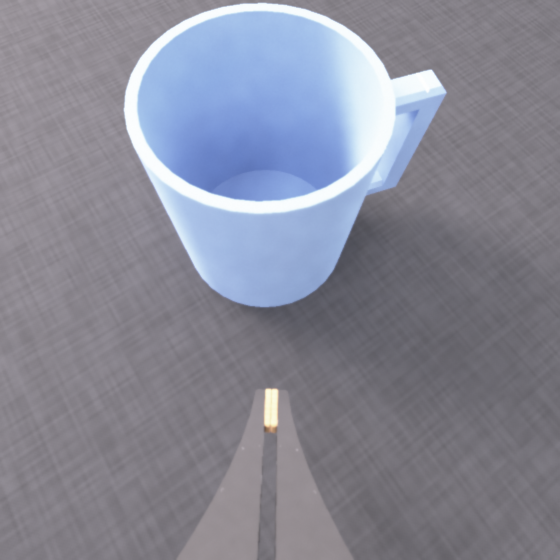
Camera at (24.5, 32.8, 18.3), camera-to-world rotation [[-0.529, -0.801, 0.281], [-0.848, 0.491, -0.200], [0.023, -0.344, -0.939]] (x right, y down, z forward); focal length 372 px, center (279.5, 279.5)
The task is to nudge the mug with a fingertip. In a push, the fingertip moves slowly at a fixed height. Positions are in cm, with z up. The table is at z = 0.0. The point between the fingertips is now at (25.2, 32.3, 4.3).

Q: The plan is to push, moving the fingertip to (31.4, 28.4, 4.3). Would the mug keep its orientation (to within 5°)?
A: Yes.

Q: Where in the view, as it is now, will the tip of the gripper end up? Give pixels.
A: (273, 214)

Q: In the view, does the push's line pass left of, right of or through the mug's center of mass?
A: Through it
